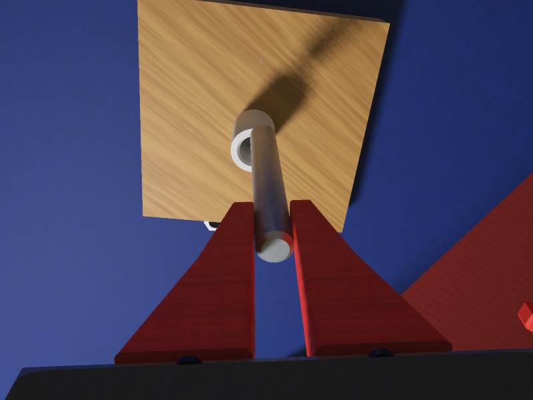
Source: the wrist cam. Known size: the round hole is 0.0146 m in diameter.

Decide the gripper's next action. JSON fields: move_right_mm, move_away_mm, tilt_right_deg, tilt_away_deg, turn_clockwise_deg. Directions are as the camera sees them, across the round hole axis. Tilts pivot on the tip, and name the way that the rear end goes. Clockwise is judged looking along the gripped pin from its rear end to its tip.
{"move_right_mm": -4.4, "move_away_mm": 11.0, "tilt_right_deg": -1, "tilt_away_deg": -2, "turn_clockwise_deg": 0}

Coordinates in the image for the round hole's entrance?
(253, 150)

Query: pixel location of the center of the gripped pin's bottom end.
(262, 135)

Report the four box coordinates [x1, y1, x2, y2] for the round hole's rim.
[239, 137, 268, 164]

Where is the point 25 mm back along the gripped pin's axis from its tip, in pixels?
(265, 158)

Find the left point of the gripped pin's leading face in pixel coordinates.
(253, 135)

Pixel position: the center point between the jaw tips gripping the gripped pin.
(272, 210)

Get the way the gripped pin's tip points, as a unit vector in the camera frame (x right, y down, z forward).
[-0.05, -0.51, 0.86]

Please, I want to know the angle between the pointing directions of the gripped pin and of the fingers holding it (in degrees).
3

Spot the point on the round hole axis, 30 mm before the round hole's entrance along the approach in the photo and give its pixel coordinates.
(253, 176)

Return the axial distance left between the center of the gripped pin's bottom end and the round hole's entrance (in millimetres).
7.8

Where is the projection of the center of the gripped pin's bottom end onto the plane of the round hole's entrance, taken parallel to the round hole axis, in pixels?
(262, 129)

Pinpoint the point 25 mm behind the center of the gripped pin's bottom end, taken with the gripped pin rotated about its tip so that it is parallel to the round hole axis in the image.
(263, 156)
